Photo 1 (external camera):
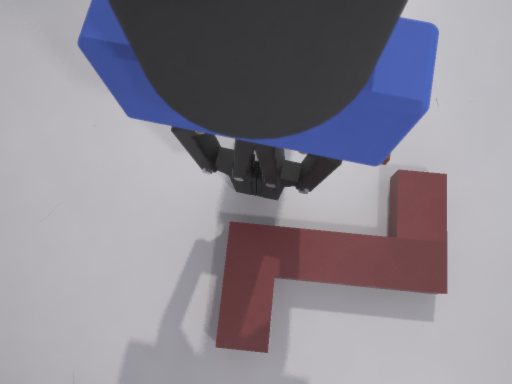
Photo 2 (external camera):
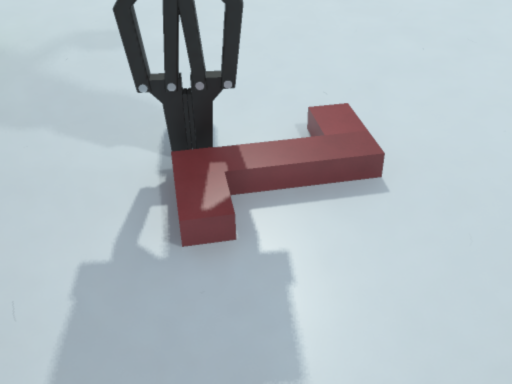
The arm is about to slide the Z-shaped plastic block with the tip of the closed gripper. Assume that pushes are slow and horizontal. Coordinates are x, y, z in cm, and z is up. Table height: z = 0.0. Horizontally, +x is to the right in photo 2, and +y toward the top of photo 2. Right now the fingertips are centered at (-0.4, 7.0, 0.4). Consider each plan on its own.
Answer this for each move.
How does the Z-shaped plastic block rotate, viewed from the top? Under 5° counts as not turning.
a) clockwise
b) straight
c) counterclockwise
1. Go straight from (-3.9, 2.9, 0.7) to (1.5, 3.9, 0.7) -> b
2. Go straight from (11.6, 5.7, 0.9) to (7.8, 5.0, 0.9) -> b
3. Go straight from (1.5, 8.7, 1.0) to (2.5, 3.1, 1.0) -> c
